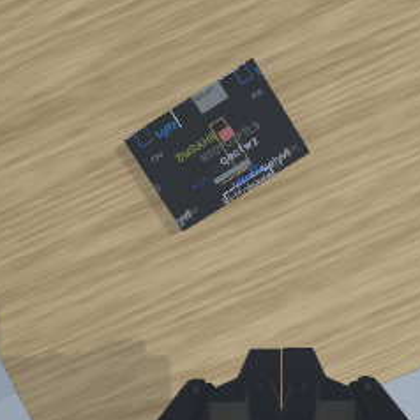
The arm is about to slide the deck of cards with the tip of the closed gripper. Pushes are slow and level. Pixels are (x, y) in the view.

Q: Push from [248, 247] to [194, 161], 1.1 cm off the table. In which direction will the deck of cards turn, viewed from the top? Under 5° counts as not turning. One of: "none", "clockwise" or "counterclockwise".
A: clockwise
